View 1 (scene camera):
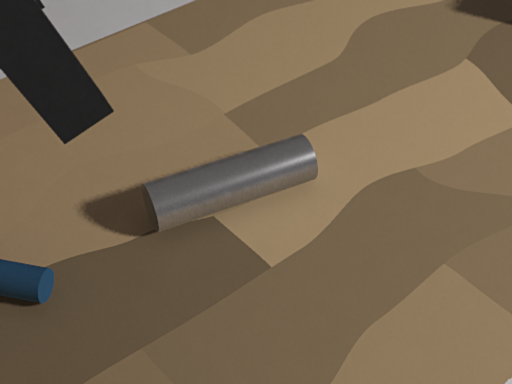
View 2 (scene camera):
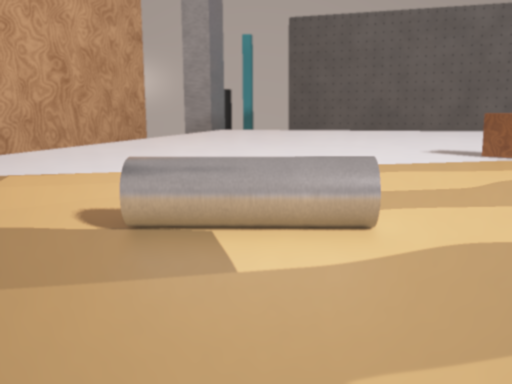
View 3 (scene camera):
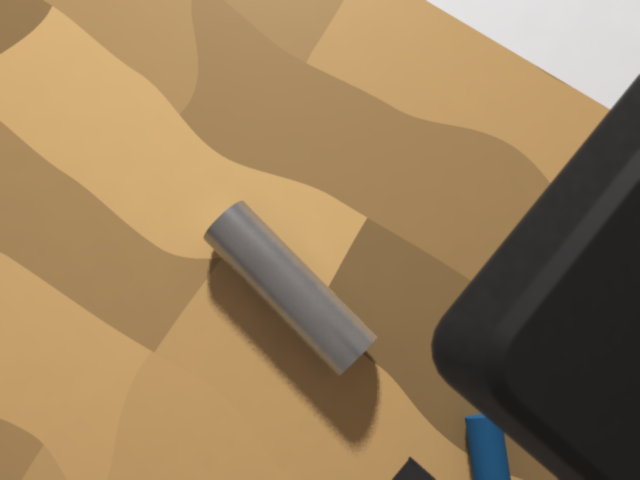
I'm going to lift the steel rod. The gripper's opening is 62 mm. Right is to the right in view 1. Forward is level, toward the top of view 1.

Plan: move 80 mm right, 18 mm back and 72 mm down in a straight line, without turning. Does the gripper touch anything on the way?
No
